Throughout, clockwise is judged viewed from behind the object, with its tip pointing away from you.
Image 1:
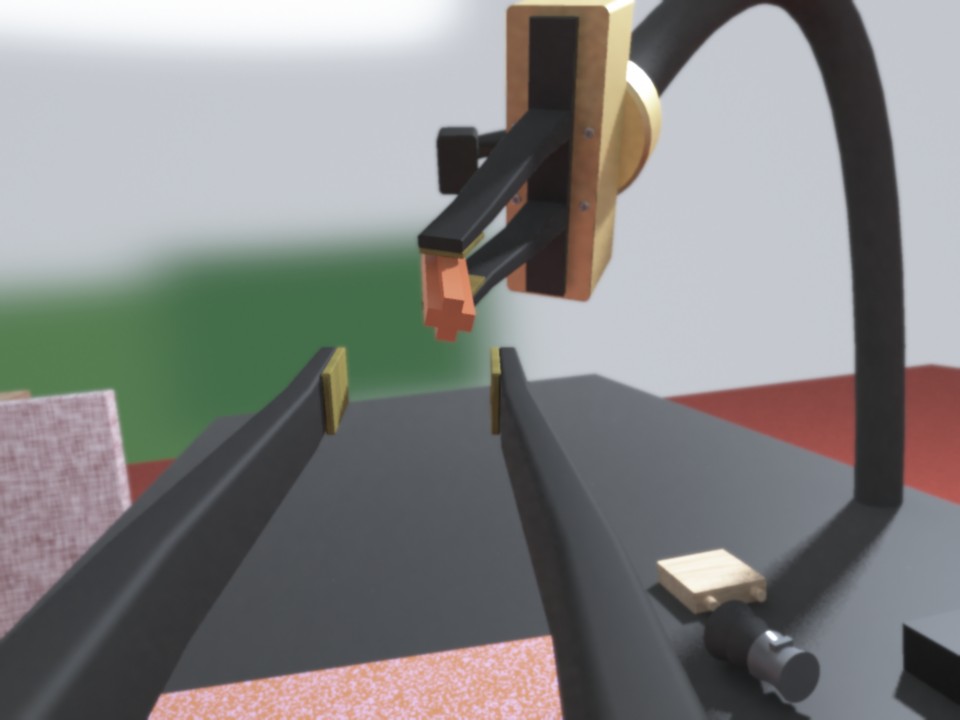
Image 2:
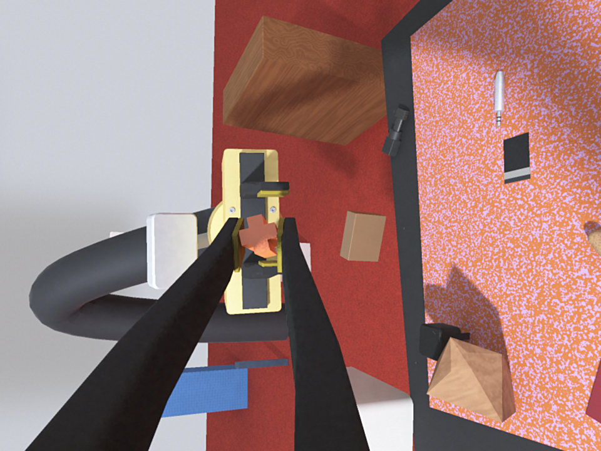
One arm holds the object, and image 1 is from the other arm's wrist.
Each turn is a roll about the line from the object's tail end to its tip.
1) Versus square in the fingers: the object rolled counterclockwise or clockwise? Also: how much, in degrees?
14° counterclockwise
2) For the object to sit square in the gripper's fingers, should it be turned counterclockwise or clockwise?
clockwise
